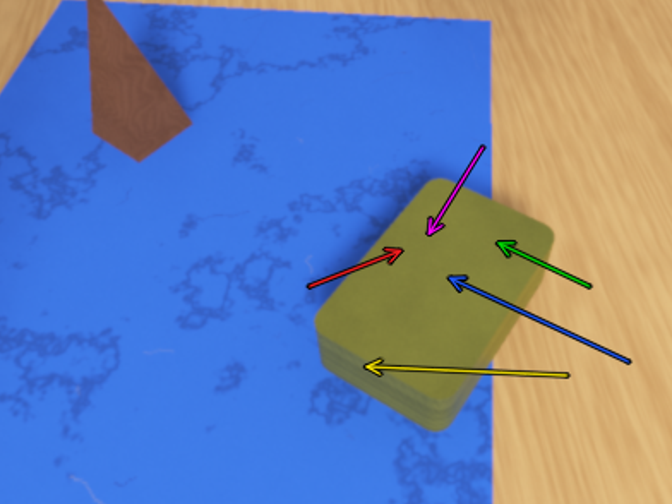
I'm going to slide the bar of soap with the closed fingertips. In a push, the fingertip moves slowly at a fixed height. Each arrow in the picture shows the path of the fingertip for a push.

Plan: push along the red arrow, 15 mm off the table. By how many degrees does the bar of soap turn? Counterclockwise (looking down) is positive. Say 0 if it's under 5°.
-15
